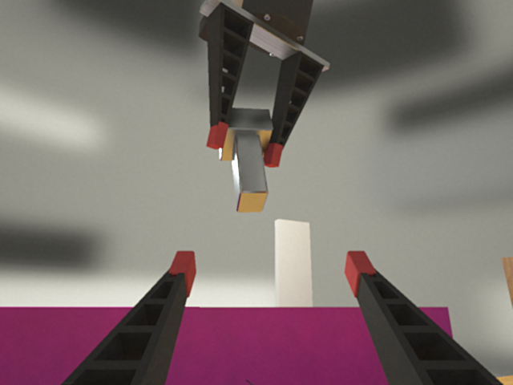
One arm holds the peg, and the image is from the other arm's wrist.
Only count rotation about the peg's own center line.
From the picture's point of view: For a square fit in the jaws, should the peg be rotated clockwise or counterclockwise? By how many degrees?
25 degrees clockwise
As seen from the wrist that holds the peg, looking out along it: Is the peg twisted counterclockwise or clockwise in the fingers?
clockwise
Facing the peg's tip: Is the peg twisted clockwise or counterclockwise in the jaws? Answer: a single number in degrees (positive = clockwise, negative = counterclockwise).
-25
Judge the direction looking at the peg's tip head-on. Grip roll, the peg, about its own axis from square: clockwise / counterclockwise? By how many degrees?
25 degrees counterclockwise
